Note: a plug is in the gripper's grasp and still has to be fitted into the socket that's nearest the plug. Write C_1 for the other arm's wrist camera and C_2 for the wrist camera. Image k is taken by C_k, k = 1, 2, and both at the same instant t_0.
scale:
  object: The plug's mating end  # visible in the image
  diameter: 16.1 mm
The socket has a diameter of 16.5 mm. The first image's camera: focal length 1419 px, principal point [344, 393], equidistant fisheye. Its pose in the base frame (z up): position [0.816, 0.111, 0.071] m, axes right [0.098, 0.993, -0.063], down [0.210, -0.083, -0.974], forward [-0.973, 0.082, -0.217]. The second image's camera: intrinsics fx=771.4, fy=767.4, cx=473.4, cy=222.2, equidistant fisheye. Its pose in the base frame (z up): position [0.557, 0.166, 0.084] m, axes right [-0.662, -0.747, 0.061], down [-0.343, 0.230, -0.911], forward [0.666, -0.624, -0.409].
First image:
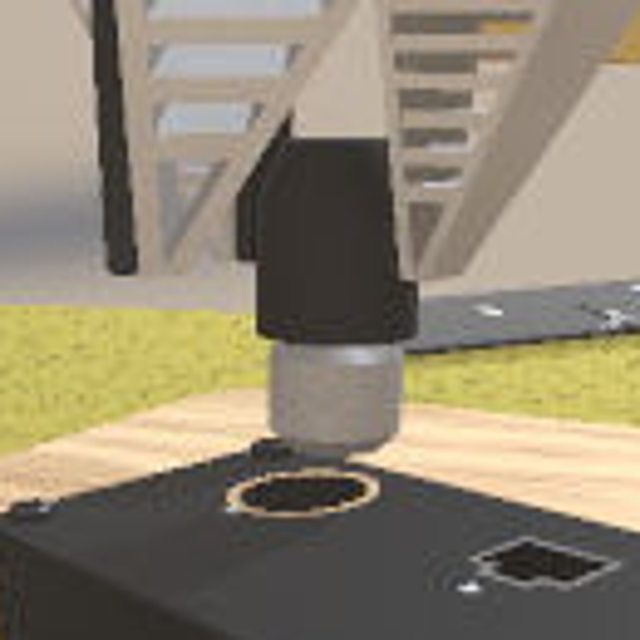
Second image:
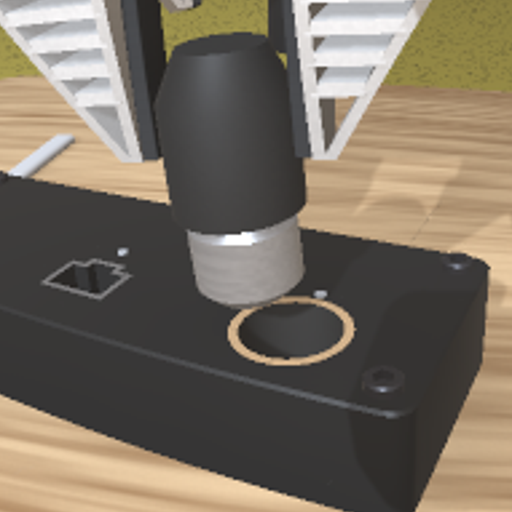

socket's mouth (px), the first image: [303, 492]
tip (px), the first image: [335, 445]
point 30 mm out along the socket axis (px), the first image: [285, 254]
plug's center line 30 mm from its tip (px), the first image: [338, 198]
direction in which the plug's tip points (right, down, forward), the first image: [-0.01, 0.98, 0.22]
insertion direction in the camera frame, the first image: [0.06, 0.97, 0.22]
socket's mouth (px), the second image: [291, 329]
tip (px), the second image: [252, 288]
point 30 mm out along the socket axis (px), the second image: [282, 140]
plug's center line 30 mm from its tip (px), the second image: [225, 94]
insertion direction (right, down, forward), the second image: [-0.06, 0.91, 0.41]
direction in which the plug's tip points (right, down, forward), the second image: [0.00, 0.89, 0.45]
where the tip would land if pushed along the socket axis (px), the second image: [255, 326]
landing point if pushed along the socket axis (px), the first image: [338, 497]

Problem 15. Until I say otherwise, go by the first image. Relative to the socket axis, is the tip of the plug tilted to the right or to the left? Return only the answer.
left

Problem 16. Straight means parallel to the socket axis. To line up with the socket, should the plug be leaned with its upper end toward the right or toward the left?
Its upper end should be leaned toward the left.

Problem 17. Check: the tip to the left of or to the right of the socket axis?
right

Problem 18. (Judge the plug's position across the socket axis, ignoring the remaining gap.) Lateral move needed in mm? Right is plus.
-4.4 mm

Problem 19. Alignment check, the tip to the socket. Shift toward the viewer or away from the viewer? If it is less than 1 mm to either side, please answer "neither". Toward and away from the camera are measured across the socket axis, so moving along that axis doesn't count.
away

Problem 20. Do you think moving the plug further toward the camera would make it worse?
Yes
